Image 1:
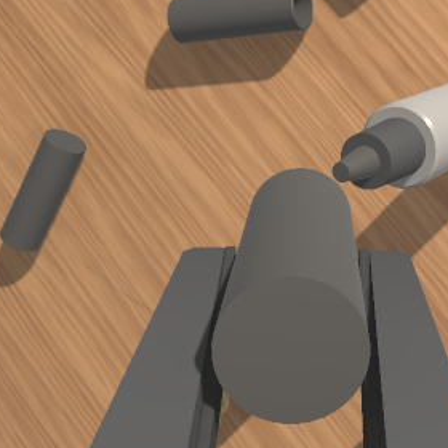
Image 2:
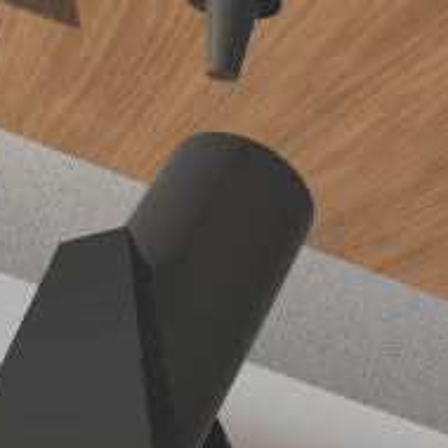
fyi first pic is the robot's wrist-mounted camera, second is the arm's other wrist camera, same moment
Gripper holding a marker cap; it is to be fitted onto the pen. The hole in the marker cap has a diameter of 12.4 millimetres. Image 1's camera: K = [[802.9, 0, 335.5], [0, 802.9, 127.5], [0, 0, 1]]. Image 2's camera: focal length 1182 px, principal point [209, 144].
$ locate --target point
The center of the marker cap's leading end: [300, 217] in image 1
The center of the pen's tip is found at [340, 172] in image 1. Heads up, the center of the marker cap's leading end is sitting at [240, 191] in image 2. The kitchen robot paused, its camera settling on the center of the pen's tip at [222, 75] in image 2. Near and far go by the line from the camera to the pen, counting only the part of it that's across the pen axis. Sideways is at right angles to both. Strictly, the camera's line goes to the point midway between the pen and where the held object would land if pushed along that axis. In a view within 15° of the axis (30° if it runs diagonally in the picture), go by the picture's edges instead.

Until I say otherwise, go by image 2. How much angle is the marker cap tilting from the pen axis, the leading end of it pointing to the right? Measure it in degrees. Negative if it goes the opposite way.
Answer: 17

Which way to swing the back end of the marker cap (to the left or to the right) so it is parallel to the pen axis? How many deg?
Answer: 17° right

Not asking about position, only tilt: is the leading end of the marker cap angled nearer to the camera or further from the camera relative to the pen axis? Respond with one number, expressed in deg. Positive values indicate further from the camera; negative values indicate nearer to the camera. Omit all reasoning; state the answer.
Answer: 28

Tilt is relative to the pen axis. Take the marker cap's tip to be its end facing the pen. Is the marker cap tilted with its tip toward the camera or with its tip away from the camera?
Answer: It's tilted 28° with its tip away from the camera.

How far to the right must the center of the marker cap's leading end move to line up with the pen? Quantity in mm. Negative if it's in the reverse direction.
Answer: -3.3

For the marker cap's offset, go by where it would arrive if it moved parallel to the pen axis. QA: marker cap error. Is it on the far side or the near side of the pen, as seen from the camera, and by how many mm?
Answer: Near side, 2.3 mm

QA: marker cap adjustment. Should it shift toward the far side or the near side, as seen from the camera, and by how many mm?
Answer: Far side, 2.3 mm

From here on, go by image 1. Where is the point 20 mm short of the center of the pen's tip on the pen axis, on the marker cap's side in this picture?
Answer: [267, 205]

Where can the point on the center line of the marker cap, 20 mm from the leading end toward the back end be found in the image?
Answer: [297, 264]

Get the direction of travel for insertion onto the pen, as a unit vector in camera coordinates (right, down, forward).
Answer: [0.52, -0.18, 0.83]

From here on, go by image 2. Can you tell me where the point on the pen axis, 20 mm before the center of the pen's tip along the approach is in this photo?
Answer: [195, 270]

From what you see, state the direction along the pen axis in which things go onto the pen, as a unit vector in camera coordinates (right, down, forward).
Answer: [0.13, -0.95, 0.27]

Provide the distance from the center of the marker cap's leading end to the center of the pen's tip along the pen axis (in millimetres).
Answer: 12.1

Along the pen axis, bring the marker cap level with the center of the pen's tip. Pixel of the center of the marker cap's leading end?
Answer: [256, 72]

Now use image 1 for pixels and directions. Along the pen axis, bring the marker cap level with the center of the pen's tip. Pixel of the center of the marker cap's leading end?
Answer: [342, 196]

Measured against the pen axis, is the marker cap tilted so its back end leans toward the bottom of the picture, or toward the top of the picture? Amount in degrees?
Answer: 14° down

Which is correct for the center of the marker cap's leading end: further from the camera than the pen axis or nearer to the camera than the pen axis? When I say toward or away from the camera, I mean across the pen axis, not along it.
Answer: further

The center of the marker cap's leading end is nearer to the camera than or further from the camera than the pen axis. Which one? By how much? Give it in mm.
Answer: 1.7 mm further
